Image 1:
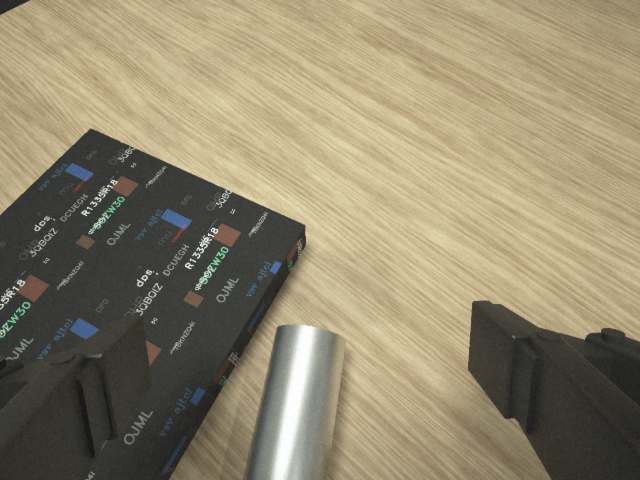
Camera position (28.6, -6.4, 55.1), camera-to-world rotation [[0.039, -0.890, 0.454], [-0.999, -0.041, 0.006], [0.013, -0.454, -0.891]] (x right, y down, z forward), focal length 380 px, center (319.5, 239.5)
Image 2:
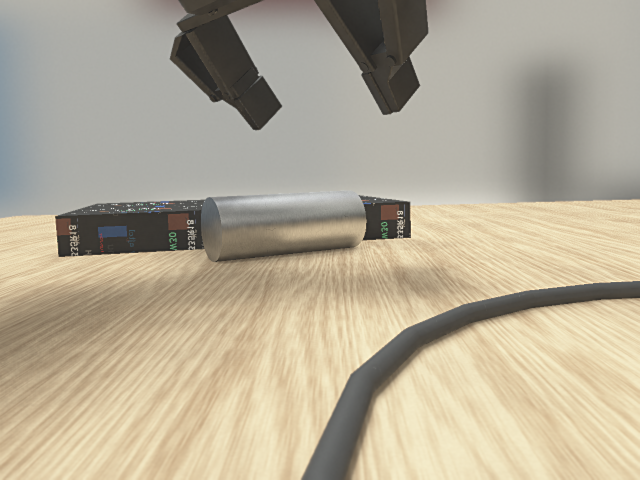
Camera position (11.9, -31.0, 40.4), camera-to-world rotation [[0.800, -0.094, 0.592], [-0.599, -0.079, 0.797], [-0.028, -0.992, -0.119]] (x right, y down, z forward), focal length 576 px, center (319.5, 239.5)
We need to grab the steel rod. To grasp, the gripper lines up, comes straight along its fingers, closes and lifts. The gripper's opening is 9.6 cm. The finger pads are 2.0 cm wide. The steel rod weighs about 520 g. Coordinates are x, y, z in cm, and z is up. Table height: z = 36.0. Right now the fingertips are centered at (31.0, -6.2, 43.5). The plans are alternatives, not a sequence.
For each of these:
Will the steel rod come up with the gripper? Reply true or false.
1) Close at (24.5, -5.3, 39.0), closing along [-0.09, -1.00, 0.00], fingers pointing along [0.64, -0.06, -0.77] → false
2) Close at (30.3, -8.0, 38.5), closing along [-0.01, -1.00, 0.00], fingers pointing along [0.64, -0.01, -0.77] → true
